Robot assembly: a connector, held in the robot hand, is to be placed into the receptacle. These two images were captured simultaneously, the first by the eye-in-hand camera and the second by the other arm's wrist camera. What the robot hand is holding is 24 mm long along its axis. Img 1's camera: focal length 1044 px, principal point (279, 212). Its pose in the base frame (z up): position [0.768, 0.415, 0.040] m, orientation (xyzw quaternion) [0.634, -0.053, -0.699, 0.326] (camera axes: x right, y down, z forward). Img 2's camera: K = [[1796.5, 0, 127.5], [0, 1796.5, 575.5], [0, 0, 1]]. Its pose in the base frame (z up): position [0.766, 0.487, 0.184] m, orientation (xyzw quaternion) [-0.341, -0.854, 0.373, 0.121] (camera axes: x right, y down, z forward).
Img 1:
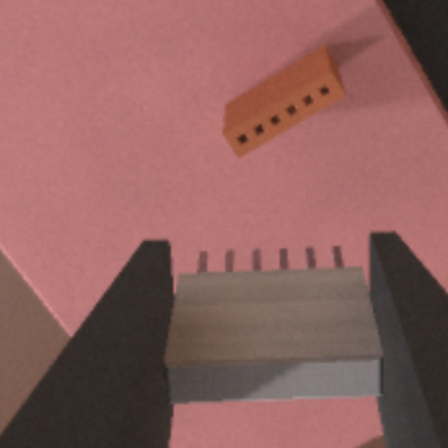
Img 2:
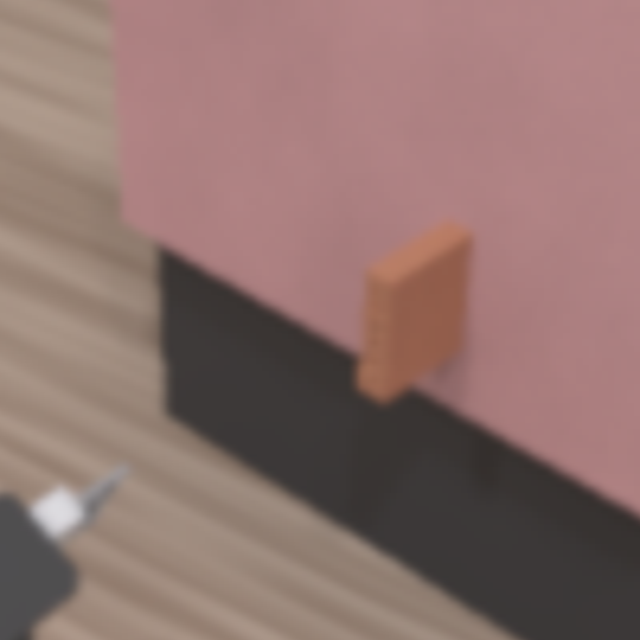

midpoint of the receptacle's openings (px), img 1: (283, 115)
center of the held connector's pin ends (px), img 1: (270, 252)
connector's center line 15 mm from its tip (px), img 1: (272, 324)
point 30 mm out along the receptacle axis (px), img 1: (289, 201)
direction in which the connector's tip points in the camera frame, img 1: [-0.02, -0.36, 0.93]
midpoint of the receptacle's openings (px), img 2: (374, 337)
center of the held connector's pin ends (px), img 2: (110, 494)
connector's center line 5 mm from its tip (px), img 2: (74, 518)
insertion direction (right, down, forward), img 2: [0.74, -0.49, 0.46]
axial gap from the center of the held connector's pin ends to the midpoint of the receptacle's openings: 41 mm
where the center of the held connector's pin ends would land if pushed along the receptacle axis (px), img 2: (379, 323)
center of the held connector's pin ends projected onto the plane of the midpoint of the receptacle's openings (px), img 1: (267, 120)

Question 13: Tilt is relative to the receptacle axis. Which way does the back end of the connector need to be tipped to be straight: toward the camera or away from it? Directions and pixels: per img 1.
The back end needs to be tipped away from the camera.

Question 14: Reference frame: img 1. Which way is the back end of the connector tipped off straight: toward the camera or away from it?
The back end is tipped toward the camera.

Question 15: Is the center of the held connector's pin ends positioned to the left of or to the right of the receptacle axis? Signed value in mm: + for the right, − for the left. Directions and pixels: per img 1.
-2

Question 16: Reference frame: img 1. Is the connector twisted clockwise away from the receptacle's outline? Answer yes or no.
Yes

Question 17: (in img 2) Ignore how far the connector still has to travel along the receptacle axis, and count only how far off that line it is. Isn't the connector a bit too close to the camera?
Yes
